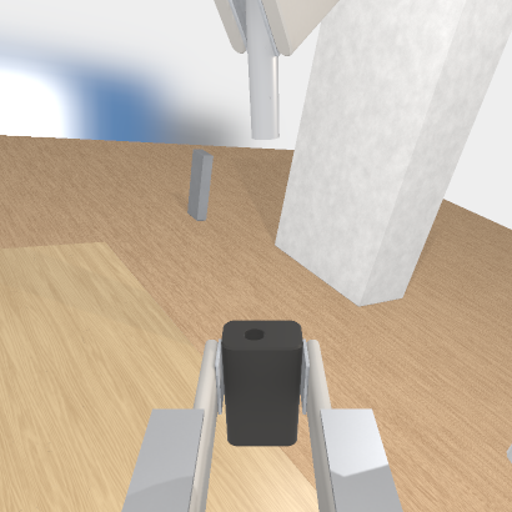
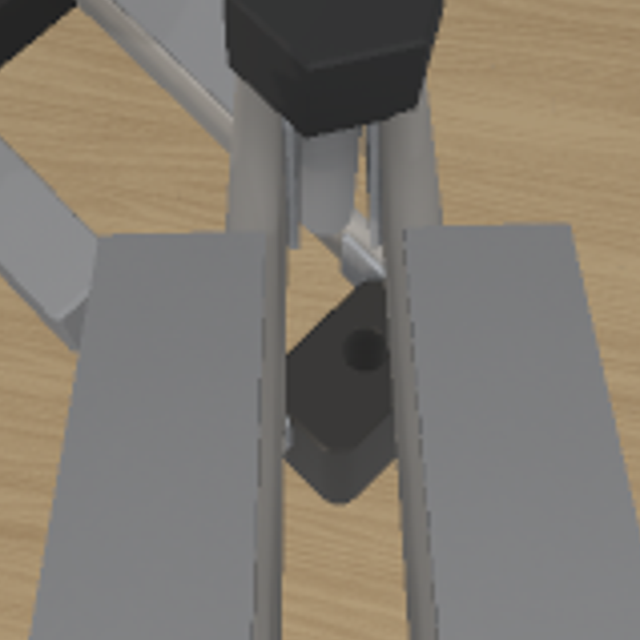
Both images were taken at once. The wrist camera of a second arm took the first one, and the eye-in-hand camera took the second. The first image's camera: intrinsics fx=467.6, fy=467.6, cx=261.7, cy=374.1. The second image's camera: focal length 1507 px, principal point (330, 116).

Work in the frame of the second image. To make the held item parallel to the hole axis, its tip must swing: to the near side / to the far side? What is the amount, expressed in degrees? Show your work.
If it were straight, the held item would be seen about 21° from end-on
It's seen about 22° from end-on
Its rear end leans 22 - 21 = 1° to the far side, so its tip points to the near side
So: Far side, 1 degree
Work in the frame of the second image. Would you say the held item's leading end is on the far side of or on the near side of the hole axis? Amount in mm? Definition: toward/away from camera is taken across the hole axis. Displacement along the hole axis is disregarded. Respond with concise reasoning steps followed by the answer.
The second image: tip at (324, 209), hole at (365, 349)
The first image: tip at (265, 137), hole at (254, 334)
Let g be the gap along the axis, d the offset away from the second image's camera, and s the offset to the right in the second image
s ≈ -6.1 mm
In the second image it looks 18.1 mm out along the axis: 0.27 g + 0.96 d + 0.04 s = 18.1
In the first image it looks 53.2 mm out along the axis: 0.85 g - 0.37 d + 0.38 s = 53.2
Solving: g = 65.6 mm, d = 0.7 mm
So: Far side, 0.7 mm
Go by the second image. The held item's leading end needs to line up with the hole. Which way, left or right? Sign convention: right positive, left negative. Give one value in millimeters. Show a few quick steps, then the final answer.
Tip at (324, 209), hole at (365, 349)
Gap along the axis ≈ 66.0 mm
Pushed straight in, it lands at (330, 345)
Its miss has a component of 35.1 px left
Scale that way ≈ 5.78 px/mm
Offset = 35.1 / 5.78 = 6.1 mm
So: 6.1
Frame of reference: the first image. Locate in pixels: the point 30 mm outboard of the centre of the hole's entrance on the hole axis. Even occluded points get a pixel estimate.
(253, 256)
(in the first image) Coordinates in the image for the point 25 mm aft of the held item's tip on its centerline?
(261, 22)
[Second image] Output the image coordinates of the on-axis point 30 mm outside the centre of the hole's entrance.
(367, 296)
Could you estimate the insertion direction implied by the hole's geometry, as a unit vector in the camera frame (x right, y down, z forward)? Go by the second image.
[0.01, 0.41, 0.91]
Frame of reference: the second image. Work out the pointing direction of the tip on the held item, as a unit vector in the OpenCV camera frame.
[-0.03, 0.43, 0.90]
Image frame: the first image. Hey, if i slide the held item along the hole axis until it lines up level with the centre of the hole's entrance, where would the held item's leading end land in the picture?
(264, 341)
